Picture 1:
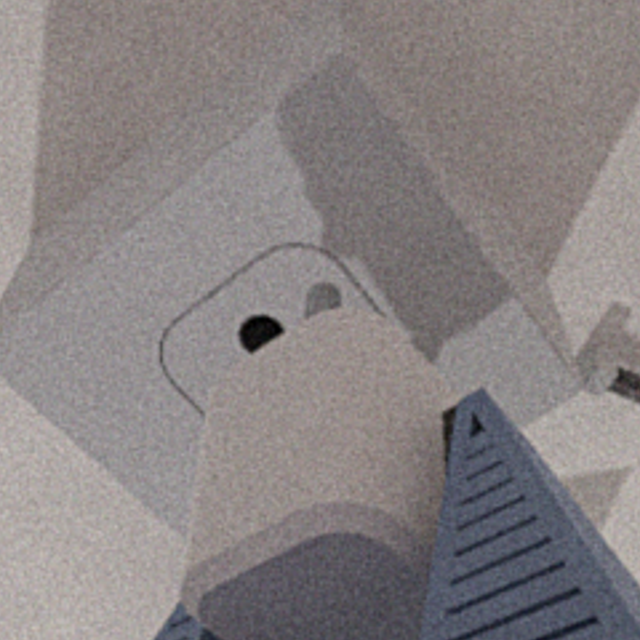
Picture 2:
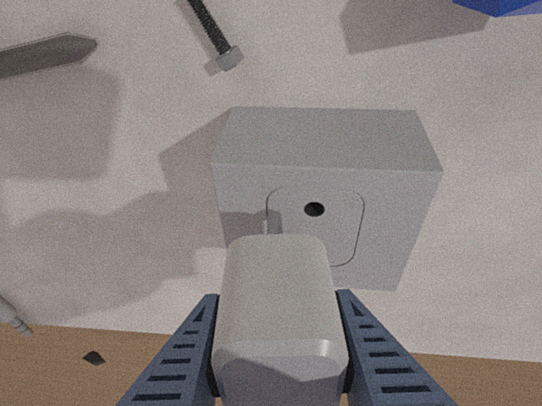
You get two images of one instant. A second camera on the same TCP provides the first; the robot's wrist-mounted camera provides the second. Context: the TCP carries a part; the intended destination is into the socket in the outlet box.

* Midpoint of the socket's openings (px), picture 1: [306, 384]
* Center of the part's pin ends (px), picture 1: [369, 342]
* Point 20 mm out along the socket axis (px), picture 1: [303, 468]
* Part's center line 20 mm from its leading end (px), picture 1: [369, 448]
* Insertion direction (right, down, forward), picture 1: [-0.01, -0.65, 0.76]
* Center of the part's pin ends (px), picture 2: [275, 238]
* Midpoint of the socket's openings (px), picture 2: [312, 230]
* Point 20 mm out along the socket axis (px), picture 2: [311, 283]
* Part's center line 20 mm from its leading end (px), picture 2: [277, 287]
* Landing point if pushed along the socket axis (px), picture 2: [276, 231]
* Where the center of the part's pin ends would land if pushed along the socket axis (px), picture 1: [369, 330]

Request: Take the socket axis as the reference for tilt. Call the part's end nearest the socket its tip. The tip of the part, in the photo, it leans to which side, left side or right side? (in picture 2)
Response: left

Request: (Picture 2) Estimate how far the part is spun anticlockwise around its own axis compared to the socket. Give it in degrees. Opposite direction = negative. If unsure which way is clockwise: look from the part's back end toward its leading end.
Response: 1

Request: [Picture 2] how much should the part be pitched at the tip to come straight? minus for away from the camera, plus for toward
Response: +7°

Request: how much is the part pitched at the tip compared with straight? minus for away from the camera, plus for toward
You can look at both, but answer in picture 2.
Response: -7°

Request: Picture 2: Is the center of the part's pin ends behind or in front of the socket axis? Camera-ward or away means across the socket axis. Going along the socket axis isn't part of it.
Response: Behind

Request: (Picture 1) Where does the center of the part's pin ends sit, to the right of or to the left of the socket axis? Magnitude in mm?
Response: 8.6 mm right

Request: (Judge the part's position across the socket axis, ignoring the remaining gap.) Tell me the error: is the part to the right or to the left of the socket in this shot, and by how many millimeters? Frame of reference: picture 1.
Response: To the right, 8.6 millimeters
